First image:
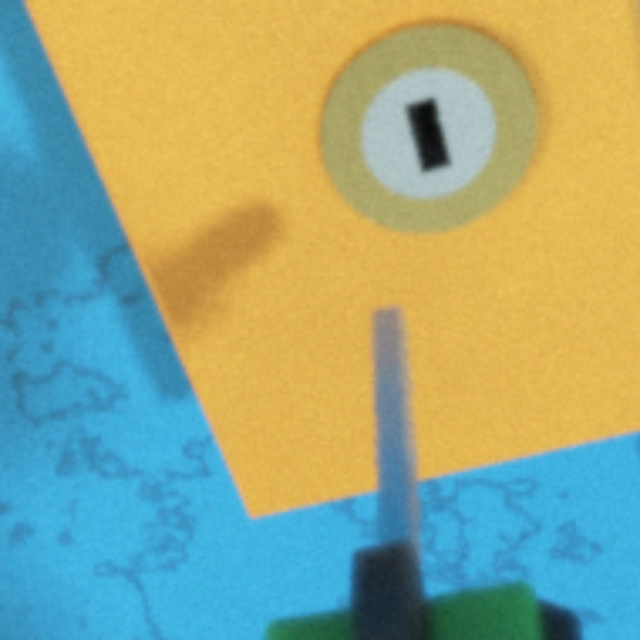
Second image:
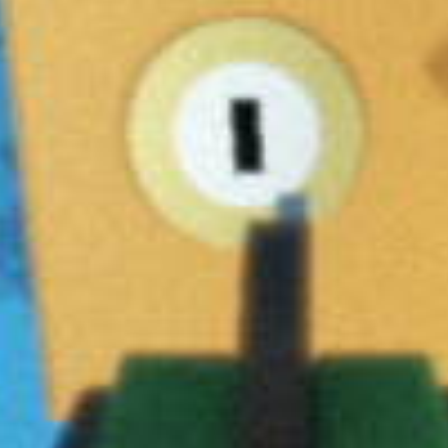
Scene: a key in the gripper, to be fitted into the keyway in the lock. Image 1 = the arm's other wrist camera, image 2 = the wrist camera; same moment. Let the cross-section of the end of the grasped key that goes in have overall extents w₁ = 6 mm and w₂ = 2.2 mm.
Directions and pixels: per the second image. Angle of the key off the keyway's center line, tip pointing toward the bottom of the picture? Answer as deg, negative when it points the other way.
-1
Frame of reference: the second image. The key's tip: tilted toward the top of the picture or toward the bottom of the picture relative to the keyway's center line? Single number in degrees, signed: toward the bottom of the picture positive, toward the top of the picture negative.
-1
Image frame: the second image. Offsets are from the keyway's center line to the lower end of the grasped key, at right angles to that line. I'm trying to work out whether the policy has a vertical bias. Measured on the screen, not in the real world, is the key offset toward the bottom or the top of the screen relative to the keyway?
Top
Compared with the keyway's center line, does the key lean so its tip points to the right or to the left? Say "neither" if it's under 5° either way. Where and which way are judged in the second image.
neither
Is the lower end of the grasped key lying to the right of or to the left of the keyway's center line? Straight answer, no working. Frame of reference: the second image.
Right
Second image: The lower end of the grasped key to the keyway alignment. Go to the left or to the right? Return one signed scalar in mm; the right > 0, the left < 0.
-3.7
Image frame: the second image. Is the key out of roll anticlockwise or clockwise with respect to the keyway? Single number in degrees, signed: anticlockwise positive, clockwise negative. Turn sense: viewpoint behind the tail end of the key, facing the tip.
-4
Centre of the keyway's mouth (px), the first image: [428, 135]
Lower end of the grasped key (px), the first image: [391, 319]
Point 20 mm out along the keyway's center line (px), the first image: [433, 260]
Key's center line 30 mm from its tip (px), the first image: [403, 569]
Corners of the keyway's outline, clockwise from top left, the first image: [404, 105], [435, 96], [451, 164], [421, 173]
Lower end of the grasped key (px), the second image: [293, 202]
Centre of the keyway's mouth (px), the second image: [246, 135]
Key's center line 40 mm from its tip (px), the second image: [279, 403]
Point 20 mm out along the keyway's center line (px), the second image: [243, 192]
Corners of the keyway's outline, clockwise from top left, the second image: [227, 97], [260, 95], [265, 173], [233, 176]
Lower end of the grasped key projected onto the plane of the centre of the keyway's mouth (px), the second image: [290, 127]
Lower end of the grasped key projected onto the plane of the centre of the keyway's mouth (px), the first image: [389, 152]
